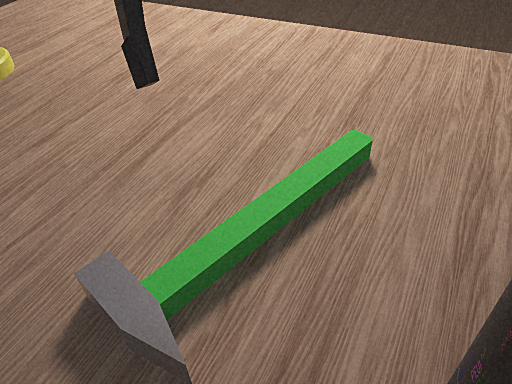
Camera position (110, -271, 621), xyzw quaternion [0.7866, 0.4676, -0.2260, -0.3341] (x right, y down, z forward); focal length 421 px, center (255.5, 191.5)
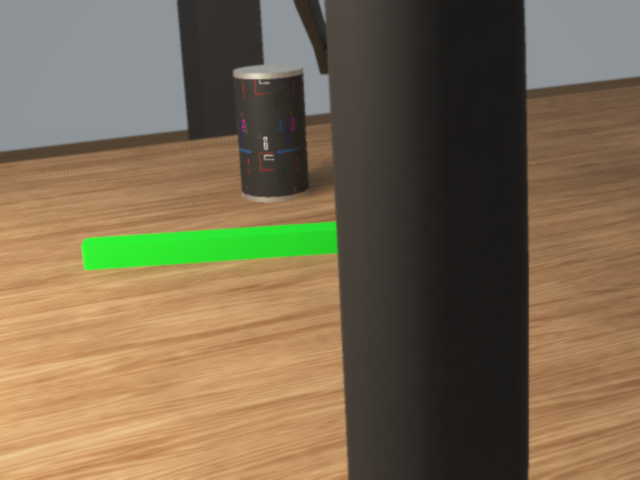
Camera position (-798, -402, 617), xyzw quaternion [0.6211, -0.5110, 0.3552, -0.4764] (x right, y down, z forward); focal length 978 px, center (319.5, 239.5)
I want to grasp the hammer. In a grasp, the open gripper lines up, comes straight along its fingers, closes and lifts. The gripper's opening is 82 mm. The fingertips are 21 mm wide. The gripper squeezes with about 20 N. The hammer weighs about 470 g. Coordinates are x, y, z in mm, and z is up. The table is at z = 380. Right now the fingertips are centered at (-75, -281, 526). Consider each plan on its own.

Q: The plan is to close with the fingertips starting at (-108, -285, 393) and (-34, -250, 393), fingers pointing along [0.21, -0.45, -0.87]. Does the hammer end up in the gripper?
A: Yes.

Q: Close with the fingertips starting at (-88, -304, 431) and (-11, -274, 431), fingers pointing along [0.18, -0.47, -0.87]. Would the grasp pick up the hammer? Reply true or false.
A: false

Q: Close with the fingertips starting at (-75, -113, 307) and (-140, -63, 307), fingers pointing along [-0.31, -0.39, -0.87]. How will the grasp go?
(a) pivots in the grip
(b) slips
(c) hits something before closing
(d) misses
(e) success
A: c
